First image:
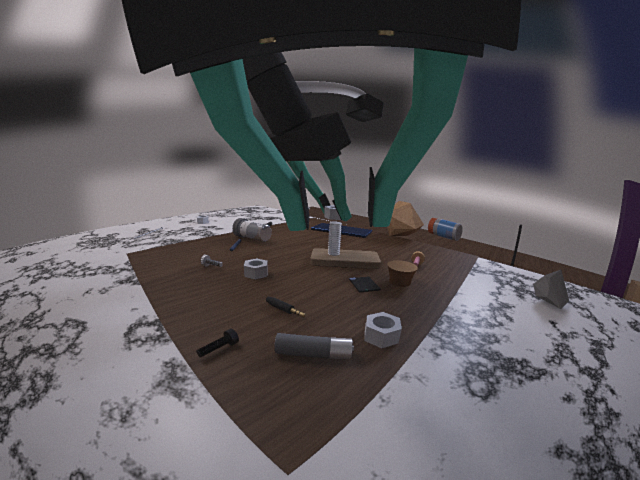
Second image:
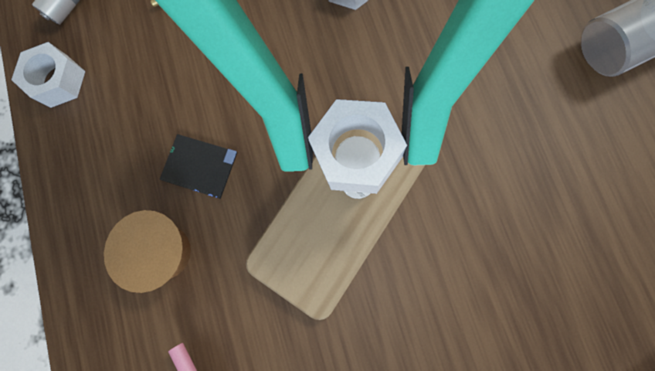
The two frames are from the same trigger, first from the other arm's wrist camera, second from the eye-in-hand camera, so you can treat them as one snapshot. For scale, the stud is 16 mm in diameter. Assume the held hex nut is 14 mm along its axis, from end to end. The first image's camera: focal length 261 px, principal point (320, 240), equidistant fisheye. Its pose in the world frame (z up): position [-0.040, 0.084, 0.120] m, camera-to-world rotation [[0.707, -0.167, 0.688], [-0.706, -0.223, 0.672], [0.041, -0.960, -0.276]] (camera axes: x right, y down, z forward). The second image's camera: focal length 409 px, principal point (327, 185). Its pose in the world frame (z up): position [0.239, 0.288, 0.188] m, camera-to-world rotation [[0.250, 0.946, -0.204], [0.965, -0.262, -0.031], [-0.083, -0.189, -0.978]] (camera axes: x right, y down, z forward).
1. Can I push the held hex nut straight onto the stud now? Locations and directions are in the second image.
Yes. It's lined up and straight, so slide it straight on.
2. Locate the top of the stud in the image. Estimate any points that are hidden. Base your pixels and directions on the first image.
(335, 222)
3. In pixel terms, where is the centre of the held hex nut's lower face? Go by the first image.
(336, 217)
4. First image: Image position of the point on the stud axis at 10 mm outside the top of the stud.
(335, 215)
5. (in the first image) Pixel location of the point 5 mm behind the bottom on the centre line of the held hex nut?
(336, 214)
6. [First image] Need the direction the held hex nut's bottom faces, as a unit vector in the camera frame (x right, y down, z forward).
[-0.04, 0.96, 0.28]
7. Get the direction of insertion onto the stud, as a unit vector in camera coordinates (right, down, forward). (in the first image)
[-0.04, 0.96, 0.28]
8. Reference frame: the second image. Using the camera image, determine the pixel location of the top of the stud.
(357, 157)
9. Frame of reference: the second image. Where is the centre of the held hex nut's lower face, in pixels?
(357, 153)
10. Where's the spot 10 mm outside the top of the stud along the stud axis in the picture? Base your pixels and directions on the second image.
(357, 149)
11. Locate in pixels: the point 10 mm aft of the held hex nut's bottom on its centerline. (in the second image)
(356, 145)
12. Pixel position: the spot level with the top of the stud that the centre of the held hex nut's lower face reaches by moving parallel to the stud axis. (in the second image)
(357, 158)
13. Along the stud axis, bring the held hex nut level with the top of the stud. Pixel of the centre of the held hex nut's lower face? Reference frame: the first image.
(335, 222)
